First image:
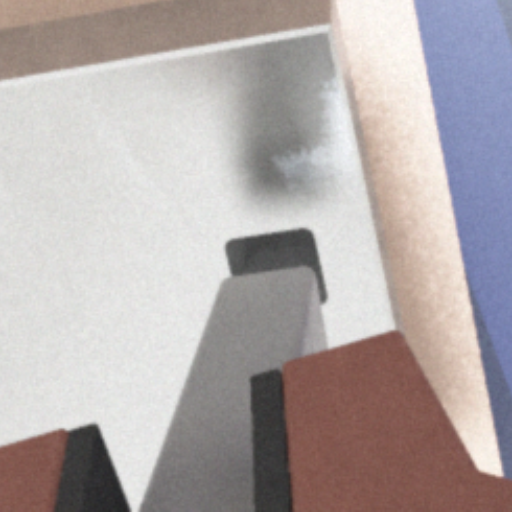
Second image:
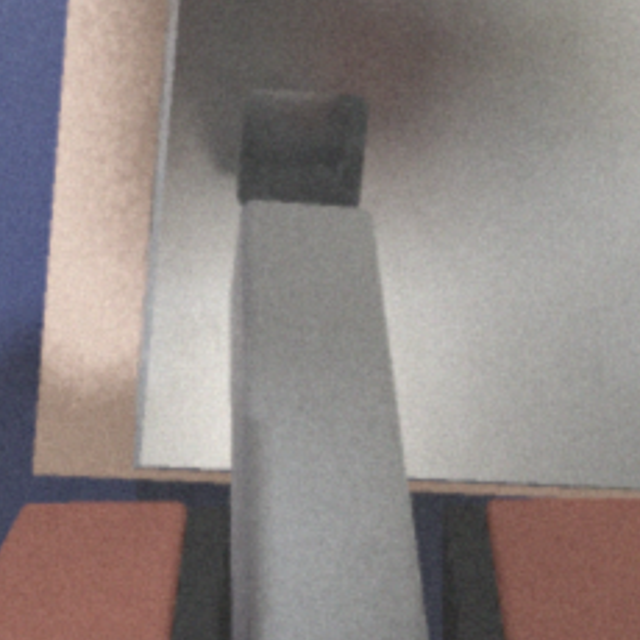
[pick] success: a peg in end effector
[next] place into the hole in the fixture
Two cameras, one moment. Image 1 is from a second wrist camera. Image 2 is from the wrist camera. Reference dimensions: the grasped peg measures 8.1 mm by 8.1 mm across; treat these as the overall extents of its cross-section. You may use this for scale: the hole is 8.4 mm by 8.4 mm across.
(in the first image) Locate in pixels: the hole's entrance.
(276, 272)
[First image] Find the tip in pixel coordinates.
(274, 320)
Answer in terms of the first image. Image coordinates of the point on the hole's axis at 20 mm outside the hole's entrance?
(269, 418)
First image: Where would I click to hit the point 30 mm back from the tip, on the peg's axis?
(237, 487)
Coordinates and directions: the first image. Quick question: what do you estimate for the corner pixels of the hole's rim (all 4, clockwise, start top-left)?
(222, 240), (312, 226), (330, 304), (241, 317)
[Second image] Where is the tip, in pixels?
(300, 259)
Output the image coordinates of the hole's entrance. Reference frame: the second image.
(302, 152)
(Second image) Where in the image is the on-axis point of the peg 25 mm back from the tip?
(321, 574)
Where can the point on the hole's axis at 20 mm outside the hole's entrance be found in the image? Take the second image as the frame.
(330, 259)
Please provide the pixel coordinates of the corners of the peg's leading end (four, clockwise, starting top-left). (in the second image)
(241, 199), (375, 209), (358, 317), (227, 309)
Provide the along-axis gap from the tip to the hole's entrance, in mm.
11.8 mm
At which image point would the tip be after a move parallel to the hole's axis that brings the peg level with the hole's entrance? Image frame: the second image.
(287, 196)
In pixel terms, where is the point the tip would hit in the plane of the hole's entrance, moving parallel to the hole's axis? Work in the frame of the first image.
(277, 241)
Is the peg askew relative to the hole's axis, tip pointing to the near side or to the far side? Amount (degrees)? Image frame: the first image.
Far side, 16 degrees
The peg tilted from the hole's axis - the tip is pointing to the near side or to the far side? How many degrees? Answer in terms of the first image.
Far side, 16 degrees
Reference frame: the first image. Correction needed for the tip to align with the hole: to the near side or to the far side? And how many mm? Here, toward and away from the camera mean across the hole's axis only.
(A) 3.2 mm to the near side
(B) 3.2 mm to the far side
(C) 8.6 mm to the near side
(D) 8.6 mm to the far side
B
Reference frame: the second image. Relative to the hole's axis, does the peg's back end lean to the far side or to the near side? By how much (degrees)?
Far side, 15 degrees
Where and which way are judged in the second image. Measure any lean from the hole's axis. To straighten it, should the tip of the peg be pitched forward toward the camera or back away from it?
The tip should be pitched back away from the camera.
